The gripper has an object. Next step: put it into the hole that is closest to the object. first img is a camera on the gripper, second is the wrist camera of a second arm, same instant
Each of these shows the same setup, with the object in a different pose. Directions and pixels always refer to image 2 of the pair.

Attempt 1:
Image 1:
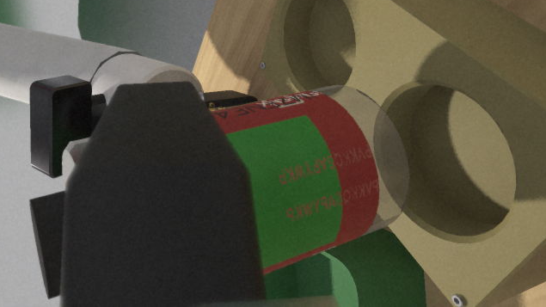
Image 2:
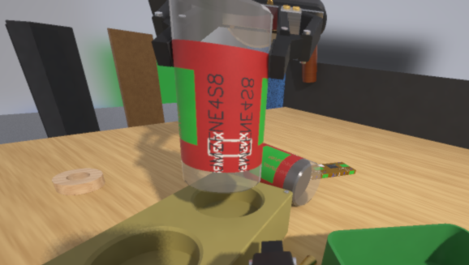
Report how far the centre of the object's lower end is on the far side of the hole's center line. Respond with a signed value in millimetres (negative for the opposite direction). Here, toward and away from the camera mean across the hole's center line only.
-14.3

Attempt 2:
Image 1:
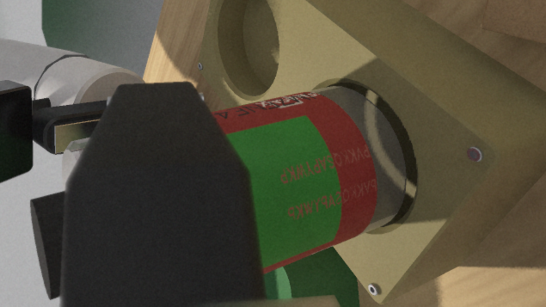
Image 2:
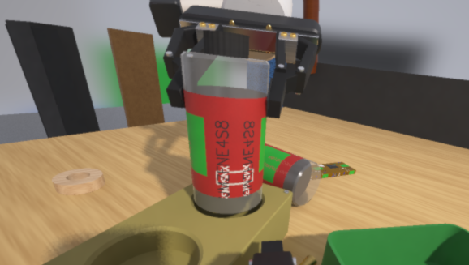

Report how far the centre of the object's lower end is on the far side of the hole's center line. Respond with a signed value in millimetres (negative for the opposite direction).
0.0

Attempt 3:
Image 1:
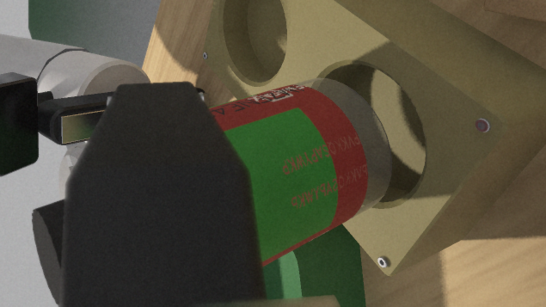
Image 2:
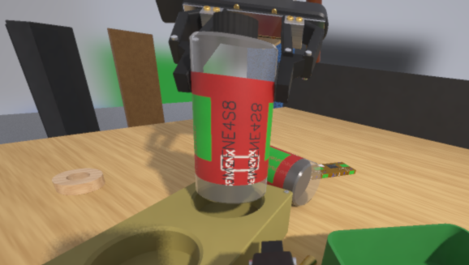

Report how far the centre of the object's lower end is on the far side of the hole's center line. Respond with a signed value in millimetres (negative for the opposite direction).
-4.3

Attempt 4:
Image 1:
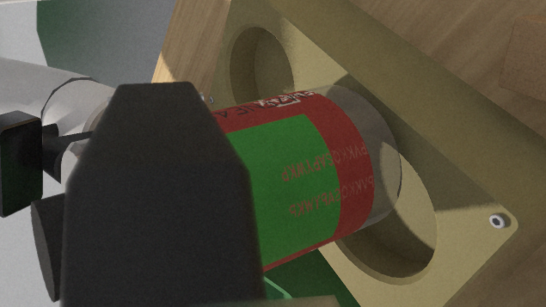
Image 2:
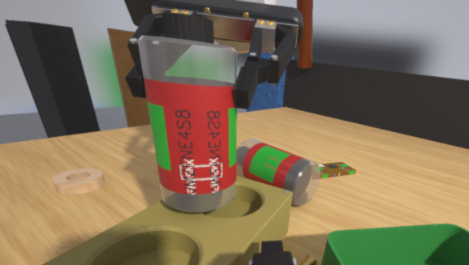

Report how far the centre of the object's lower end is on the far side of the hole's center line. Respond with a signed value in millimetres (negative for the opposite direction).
-3.2

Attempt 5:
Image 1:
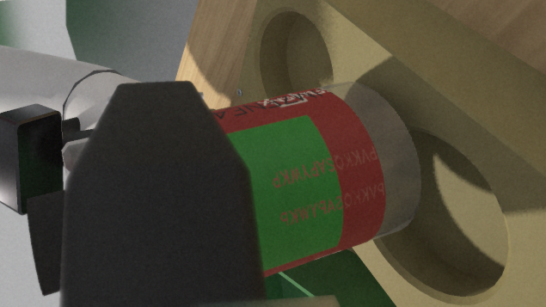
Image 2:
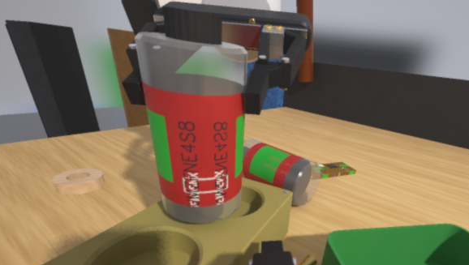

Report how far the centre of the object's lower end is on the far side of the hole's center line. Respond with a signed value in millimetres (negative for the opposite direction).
-14.6

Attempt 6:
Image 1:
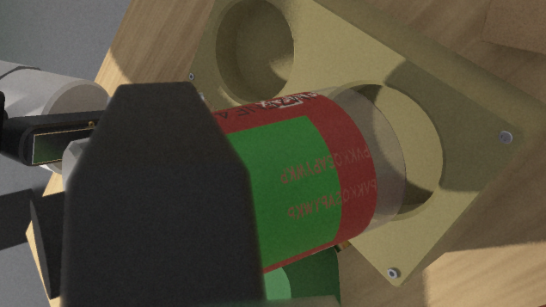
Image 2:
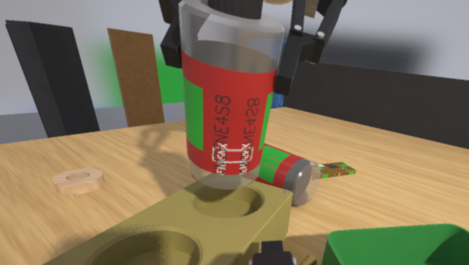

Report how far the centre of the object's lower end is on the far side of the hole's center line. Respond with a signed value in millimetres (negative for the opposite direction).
4.5
